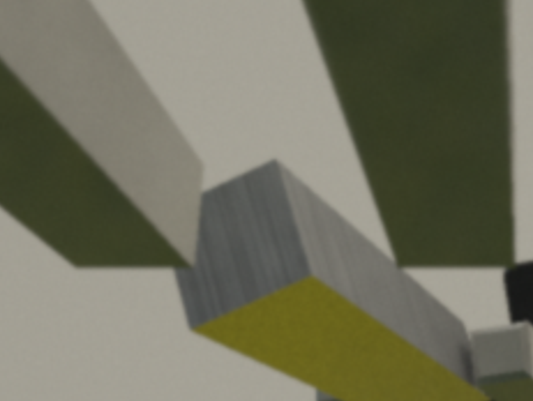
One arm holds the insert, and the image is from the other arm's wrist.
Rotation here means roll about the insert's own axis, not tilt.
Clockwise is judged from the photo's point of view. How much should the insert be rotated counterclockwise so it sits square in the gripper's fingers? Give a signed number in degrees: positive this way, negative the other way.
-15
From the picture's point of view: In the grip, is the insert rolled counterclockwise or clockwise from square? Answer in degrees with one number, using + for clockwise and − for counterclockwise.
-15
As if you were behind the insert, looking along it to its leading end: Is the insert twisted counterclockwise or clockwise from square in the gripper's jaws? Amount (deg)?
clockwise, 15 degrees
